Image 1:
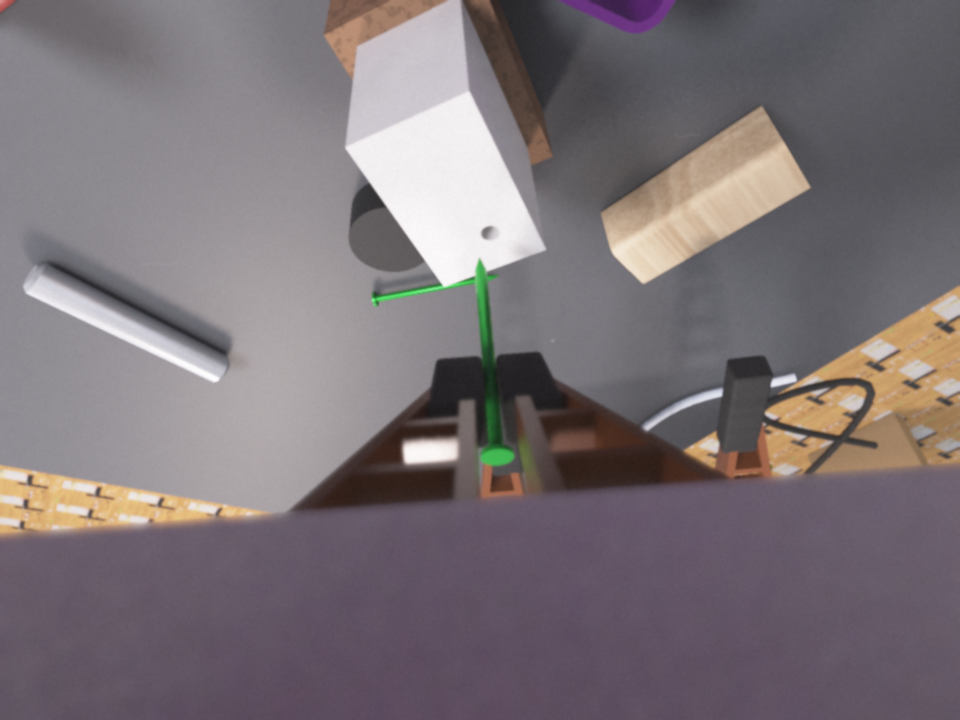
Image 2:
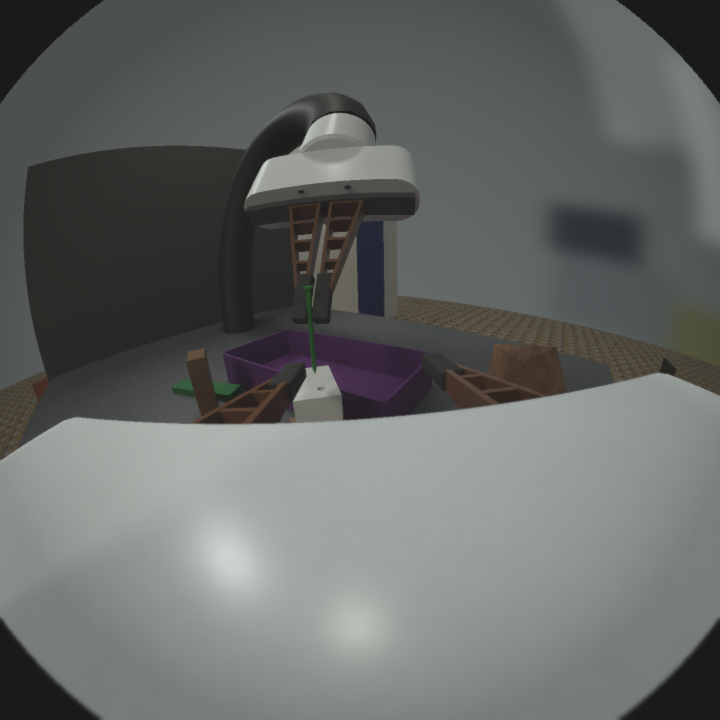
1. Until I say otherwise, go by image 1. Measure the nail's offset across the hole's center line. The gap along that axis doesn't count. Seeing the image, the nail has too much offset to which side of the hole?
The left
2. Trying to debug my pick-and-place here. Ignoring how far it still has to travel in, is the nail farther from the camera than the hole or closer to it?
Closer
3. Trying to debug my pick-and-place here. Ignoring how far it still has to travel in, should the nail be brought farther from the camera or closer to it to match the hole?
Farther
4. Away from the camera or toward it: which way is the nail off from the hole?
toward
